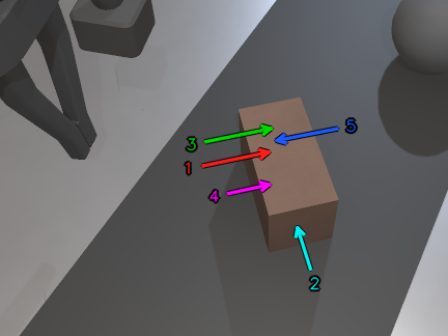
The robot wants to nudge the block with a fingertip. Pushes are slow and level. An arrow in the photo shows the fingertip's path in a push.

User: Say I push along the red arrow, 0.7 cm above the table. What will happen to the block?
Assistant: It slides, and turns clockwise by about 25° (seen from above).
